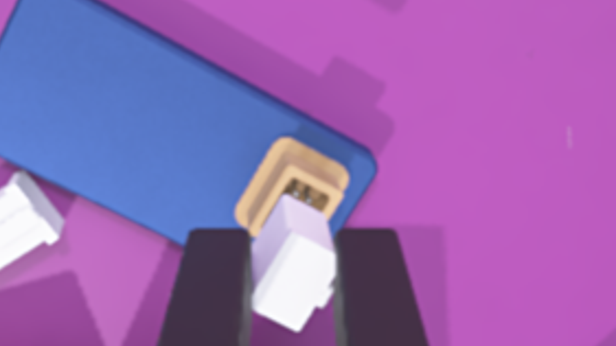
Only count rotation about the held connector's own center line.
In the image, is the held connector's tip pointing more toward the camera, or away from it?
away
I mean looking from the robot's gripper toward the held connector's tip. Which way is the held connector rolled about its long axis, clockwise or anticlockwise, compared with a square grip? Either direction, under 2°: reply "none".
clockwise
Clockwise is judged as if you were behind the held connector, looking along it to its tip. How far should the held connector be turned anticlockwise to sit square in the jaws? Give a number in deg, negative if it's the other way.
30.1
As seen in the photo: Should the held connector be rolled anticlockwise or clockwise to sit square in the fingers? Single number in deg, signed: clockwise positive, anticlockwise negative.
-30.1
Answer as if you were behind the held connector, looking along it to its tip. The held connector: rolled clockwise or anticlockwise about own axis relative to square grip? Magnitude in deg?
30.1° clockwise
